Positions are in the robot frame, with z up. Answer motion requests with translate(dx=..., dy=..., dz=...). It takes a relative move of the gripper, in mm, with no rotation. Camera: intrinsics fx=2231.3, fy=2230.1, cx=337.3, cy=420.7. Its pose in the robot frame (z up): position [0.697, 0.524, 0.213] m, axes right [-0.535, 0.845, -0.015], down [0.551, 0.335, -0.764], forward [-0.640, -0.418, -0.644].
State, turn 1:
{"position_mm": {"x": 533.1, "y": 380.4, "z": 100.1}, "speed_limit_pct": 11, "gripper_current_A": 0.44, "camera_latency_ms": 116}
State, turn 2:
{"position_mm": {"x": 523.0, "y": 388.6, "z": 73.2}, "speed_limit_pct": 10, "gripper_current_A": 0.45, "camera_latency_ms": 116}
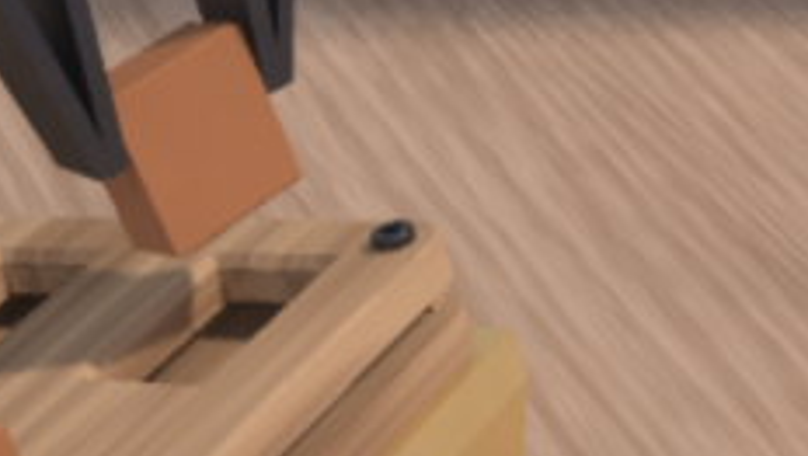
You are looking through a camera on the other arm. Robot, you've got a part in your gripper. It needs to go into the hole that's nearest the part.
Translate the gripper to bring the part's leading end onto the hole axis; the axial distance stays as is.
translate(dx=4.4, dy=-3.2, dz=-1.1)
